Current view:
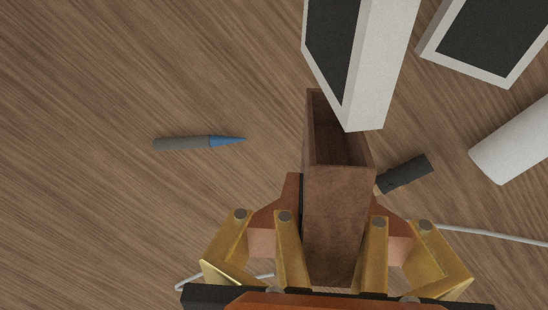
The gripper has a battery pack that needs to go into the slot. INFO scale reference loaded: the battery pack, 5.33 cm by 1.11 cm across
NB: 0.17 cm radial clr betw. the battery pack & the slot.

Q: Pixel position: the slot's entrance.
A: (333, 119)
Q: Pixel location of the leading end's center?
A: (334, 83)
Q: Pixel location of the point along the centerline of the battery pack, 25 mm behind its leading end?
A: (346, 6)
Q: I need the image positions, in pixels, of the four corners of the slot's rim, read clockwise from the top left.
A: (311, 89), (345, 90), (368, 165), (316, 162)
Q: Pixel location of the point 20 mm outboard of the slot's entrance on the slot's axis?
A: (341, 63)
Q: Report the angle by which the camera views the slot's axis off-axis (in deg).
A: 64 deg
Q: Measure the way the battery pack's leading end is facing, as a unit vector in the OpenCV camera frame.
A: [-0.01, 0.74, 0.67]
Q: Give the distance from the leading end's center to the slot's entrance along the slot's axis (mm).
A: 12.4 mm
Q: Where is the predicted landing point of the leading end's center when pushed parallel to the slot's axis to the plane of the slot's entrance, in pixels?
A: (330, 116)
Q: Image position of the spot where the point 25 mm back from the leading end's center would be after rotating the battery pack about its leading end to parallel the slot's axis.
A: (344, 3)
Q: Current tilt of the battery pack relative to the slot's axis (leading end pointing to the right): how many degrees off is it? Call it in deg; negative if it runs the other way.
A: -2
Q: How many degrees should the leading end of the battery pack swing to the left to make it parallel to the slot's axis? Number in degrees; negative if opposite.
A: -2
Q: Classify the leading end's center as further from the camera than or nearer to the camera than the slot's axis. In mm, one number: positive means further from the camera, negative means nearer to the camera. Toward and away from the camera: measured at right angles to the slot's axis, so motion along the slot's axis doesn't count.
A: 2.5
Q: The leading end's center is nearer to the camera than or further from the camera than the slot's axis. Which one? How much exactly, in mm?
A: Further, 2.5 mm
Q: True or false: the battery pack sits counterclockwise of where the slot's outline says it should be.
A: True.
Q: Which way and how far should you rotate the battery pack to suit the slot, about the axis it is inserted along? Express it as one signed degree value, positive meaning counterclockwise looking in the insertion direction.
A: -14°
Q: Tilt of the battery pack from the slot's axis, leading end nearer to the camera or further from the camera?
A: Further
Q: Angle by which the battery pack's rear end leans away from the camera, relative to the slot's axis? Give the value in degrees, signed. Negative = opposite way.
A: -10
